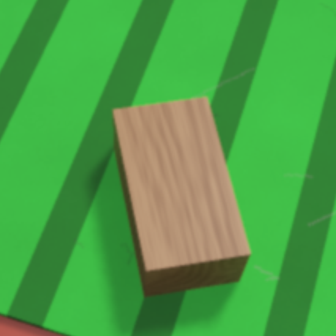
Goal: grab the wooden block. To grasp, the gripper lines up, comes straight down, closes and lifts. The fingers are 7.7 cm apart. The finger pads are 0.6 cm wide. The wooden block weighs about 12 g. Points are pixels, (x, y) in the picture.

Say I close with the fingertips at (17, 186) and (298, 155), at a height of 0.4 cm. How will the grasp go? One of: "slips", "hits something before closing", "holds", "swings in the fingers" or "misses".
holds
